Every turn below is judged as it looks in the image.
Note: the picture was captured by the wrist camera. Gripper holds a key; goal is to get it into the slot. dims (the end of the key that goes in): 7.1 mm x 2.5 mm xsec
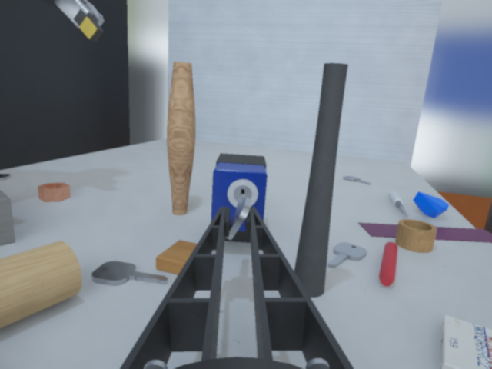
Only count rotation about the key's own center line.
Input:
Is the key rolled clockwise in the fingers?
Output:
Yes
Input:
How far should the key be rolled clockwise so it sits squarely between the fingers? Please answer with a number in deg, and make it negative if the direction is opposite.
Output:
-30
